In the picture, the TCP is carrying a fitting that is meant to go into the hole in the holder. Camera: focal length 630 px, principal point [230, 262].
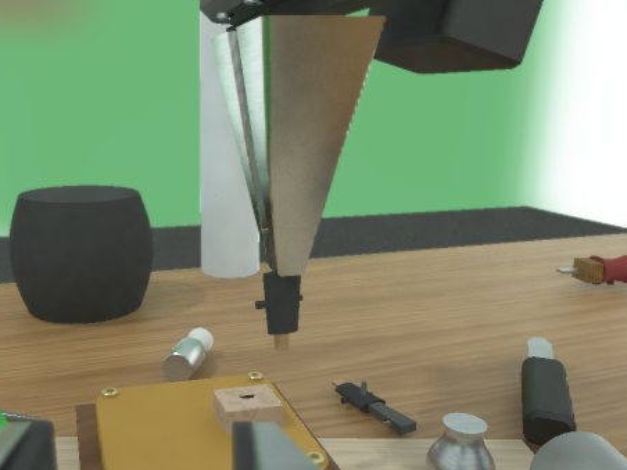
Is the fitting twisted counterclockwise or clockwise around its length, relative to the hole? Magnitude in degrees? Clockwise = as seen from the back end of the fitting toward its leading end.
Unclear from this view: probably between 5° clockwise and 34° counterclockwise. A closer look or another angle would help.
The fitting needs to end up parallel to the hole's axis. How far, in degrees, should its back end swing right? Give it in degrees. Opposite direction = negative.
2
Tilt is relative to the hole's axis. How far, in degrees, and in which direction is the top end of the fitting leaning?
2° to the left
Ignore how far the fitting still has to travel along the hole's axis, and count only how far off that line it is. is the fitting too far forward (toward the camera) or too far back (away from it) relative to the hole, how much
too far forward, 10 mm
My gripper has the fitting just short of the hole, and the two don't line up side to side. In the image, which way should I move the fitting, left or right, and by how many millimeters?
Left, 11 mm
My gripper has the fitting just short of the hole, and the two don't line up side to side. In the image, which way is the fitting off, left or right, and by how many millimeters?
Right, 11 mm
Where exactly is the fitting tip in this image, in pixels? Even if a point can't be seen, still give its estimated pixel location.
[283, 350]
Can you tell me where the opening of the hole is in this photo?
[247, 396]
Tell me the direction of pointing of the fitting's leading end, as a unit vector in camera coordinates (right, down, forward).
[0.03, 0.97, 0.23]
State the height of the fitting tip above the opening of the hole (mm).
22 mm
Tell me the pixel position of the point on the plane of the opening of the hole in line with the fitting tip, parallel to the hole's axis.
[281, 412]
